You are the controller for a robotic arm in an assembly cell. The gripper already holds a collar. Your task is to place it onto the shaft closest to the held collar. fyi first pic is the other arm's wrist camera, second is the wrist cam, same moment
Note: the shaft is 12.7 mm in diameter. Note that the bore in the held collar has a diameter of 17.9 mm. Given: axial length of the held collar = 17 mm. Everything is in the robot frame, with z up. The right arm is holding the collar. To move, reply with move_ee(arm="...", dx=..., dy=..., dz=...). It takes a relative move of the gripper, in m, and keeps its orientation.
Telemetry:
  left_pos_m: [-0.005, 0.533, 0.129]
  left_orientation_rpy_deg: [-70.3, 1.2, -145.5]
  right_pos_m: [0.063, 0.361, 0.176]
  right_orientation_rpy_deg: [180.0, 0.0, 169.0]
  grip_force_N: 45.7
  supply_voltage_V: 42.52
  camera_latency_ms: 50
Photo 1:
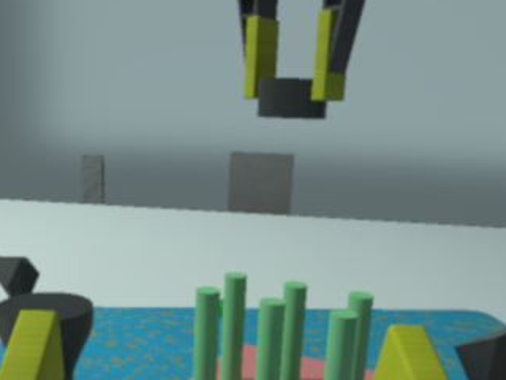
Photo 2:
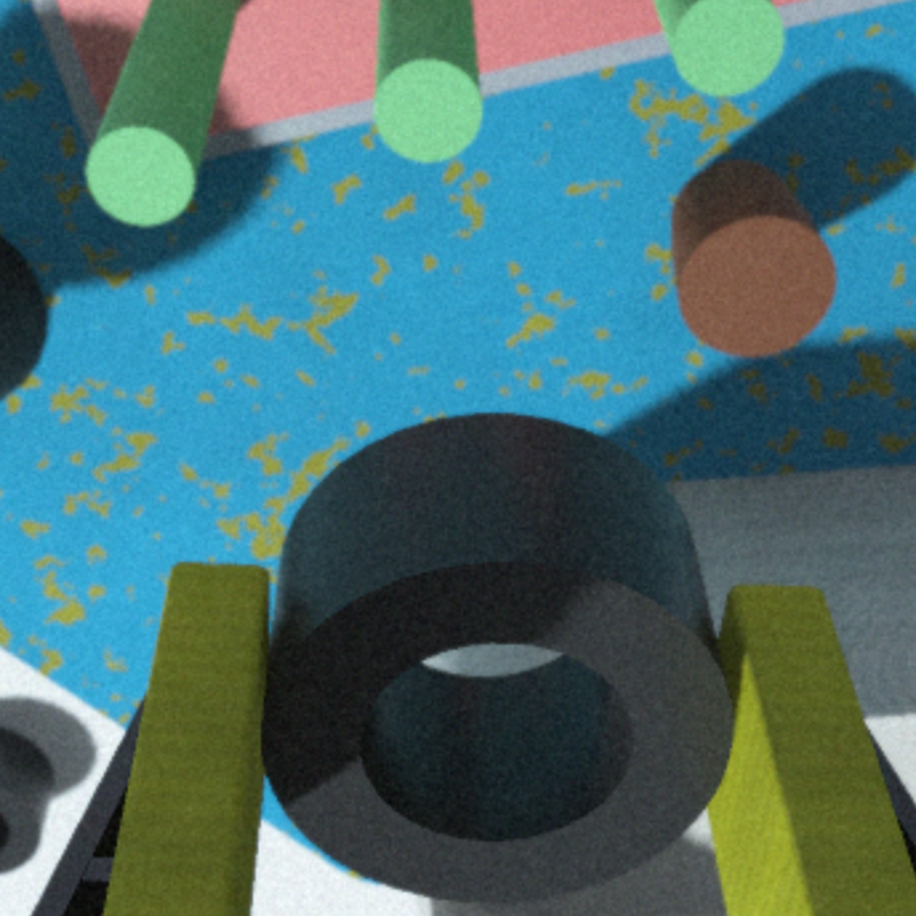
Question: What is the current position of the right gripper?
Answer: [0.063, 0.361, 0.176]

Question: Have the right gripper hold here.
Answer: move_ee(arm="right", dx=0.000, dy=0.000, dz=0.000)
